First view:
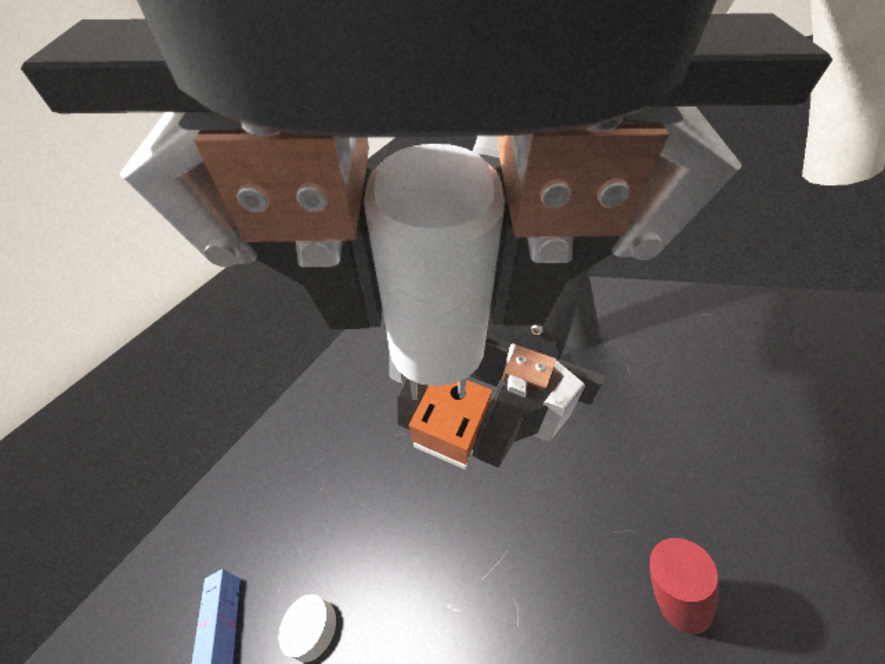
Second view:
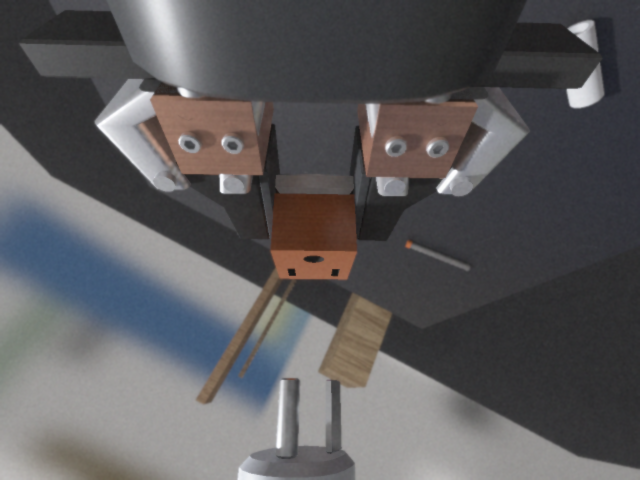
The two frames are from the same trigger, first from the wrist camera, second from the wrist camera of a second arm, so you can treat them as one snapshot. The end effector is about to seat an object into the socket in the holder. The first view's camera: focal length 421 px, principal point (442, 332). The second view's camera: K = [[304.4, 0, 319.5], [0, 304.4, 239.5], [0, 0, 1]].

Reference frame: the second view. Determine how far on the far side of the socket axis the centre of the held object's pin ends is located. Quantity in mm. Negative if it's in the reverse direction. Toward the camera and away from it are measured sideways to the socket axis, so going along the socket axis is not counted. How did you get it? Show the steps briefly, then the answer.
The second view: tip at (301, 379), socket at (313, 266)
The first view: tip at (437, 373), socket at (451, 407)
Let g be the gap along the axis, d the offset away from the second view's camera, and s the offset to the right in the second view
s ≈ -2.5 mm
In the second view it looks 28.1 mm out along the axis: 0.94 g + 0.33 d + 0.01 s = 28.1
In the first view it looks 9.4 mm out along the axis: 0.4 g - 0.83 d - 0.38 s = 9.4
Solving: g = 28.6 mm, d = 3.6 mm
=> 3.6
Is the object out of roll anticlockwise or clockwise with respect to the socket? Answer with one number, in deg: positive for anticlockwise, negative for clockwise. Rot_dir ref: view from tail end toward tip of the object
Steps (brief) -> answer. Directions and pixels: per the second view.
Across its tip, its midline runs from (277, 379) to (327, 378)
Matched to the socket, that would run from (273, 379) to (330, 379)
So it's rolled about 26° anticlockwise
=> 26
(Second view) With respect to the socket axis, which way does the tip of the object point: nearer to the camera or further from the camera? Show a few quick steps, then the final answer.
If it were straight, the object would be seen about 91° from end-on
It's seen about 87° from end-on
Its tail end leans 91 - 87 = 4° nearer to the camera, so its tip points further from the camera
=> Further
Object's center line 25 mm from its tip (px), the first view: (436, 318)
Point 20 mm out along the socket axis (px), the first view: (451, 380)
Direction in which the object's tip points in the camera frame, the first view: [0.00, 0.60, 0.80]
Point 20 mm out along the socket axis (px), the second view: (312, 342)
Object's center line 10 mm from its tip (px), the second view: (300, 426)
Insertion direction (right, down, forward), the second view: [0.00, -0.91, 0.41]
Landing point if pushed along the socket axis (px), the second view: (304, 270)
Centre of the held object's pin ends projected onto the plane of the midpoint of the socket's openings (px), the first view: (440, 413)
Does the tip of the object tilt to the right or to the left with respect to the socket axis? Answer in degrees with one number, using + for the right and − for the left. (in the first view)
-1
